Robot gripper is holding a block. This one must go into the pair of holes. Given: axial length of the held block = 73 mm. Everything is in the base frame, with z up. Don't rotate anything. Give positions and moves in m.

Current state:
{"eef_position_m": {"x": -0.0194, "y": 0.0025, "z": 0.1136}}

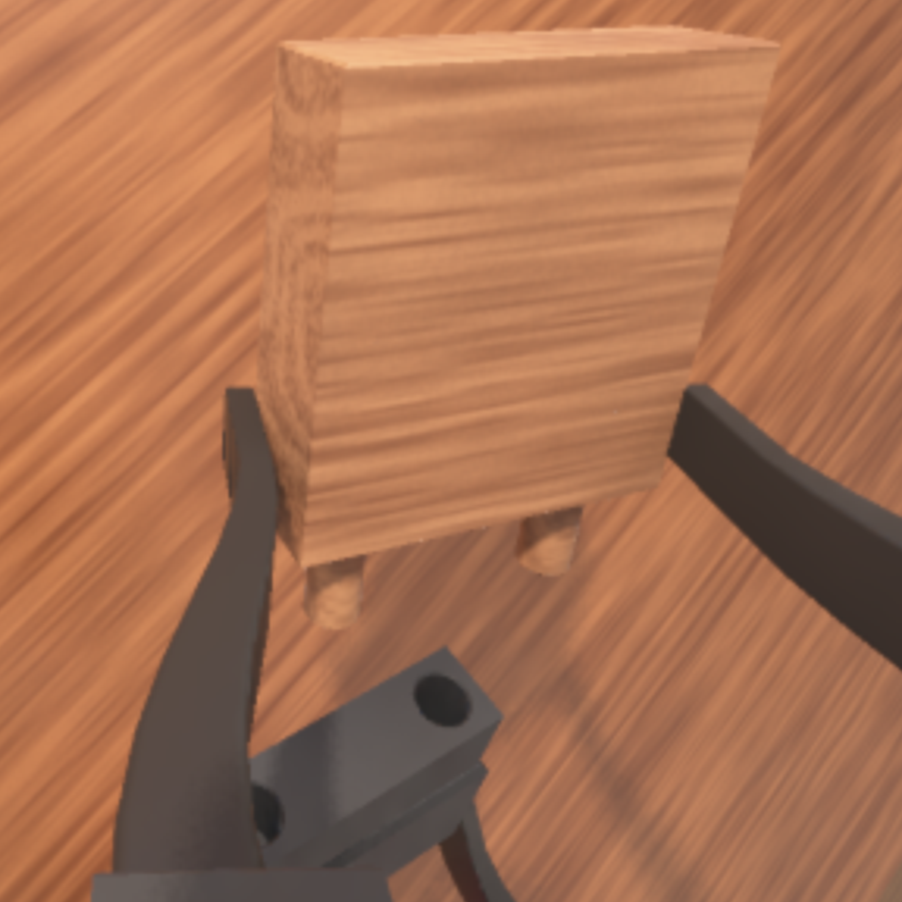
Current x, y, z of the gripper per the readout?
{"x": -0.0194, "y": 0.0025, "z": 0.1136}

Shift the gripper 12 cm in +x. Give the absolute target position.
{"x": 0.1006, "y": 0.0025, "z": 0.1136}
